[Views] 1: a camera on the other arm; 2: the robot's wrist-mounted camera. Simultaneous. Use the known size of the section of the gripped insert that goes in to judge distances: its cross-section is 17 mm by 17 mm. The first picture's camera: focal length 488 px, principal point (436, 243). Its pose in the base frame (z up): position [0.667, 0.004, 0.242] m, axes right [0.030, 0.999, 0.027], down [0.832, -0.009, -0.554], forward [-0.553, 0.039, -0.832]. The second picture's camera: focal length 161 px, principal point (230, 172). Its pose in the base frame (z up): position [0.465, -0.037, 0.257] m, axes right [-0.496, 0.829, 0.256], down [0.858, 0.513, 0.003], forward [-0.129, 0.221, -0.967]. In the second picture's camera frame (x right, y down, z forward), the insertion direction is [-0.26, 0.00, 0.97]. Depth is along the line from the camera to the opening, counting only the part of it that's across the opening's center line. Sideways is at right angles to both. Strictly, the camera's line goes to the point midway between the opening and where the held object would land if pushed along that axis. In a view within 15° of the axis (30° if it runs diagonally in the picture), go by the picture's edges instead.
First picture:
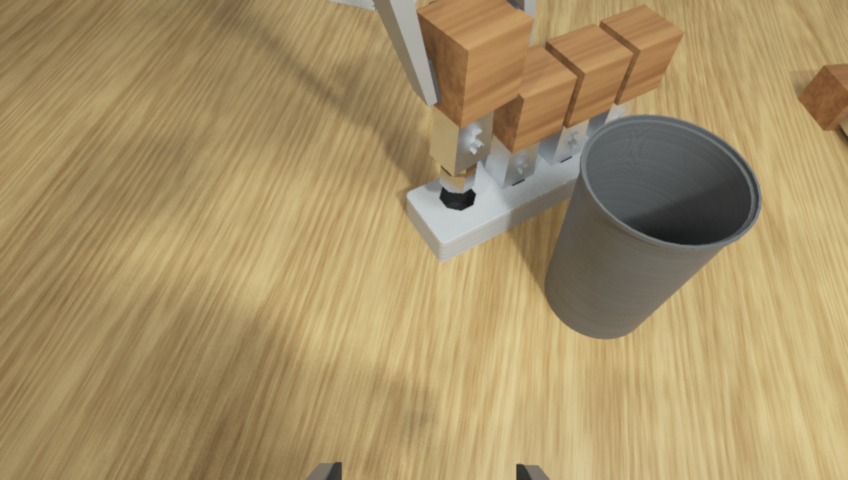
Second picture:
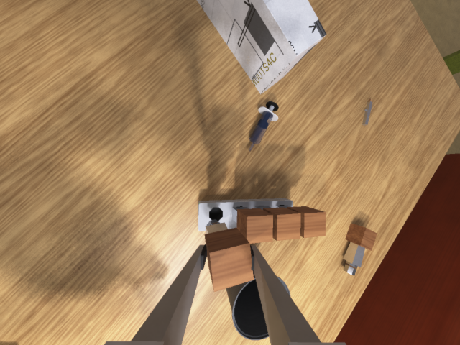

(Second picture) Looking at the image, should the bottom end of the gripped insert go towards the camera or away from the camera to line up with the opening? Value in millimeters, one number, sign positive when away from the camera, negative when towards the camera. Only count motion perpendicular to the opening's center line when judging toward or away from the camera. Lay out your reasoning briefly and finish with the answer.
The second picture: leading end at (213, 226), opening at (216, 214)
The first picture: leading end at (457, 180), opening at (457, 196)
Let g be the gap along the axis, d the offset away from the second picture's camera, and s the offset to the right in the second picture
s ≈ -10.7 mm
In the second picture it looks 10.2 mm out along the axis: 0.3 g + 0.95 d + 0.07 s = 10.2
In the first picture it looks 7.8 mm out along the axis: 0.63 g - 0.3 d + 0.71 s = 7.8
Solving: g = 26.0 mm, d = 3.3 mm
Answer: -3.3
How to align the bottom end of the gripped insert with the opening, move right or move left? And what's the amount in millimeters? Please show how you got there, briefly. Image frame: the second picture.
Leading end at (213, 226), opening at (216, 214)
Gap along the axis ≈ 25.9 mm
Pushed straight in, it lands at (210, 220)
Its miss has a component of 7.8 px left
Scale that way ≈ 0.73 px/mm
Offset = 7.8 / 0.73 = 10.7 mm
Answer: 10.7 mm right
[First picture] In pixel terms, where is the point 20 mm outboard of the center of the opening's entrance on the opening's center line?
(460, 171)
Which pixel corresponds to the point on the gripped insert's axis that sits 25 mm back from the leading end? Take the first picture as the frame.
(460, 143)
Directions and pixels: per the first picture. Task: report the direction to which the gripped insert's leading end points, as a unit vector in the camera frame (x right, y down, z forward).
[-0.03, 0.55, 0.84]
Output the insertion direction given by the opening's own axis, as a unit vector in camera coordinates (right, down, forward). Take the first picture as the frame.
[-0.03, 0.55, 0.83]
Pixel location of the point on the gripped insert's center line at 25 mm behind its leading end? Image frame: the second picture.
(217, 234)
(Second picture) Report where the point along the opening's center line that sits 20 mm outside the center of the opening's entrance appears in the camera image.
(218, 218)
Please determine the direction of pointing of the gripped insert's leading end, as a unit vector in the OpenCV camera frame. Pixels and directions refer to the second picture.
[-0.26, -0.01, 0.97]
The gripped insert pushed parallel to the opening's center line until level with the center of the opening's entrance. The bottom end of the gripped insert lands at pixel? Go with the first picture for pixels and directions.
(454, 211)
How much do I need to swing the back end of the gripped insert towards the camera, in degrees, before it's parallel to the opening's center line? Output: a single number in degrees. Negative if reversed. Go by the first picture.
0
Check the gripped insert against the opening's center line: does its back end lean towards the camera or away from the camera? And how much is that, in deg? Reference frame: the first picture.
0°
